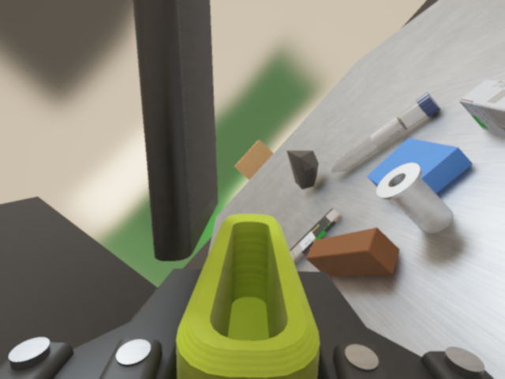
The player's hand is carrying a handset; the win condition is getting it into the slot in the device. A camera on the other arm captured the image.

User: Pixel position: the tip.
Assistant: [196, 221]
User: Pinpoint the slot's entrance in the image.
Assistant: [250, 254]
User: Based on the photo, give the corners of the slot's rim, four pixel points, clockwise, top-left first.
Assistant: [233, 221], [268, 222], [292, 341], [204, 339]
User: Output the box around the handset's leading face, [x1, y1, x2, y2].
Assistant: [157, 202, 217, 261]
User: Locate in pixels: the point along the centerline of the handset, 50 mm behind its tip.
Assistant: [185, 24]
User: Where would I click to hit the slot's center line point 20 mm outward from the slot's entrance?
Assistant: [252, 171]
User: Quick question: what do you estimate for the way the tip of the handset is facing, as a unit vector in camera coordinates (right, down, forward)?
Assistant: [0.02, 0.99, 0.17]
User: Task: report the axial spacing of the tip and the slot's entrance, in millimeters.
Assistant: 5 mm
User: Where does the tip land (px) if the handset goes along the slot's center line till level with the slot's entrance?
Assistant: [196, 237]
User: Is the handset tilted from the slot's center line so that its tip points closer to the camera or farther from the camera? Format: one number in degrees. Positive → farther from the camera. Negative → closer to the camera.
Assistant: 0
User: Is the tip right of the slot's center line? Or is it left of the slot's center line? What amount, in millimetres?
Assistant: Left, 14 mm
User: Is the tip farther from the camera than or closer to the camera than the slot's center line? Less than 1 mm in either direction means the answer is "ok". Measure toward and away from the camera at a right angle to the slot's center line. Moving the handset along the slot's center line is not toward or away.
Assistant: Farther
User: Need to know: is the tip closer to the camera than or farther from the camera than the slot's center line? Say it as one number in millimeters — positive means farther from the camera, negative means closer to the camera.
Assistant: 13
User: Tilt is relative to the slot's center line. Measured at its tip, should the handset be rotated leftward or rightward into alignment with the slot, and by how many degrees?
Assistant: Leftward, 2°
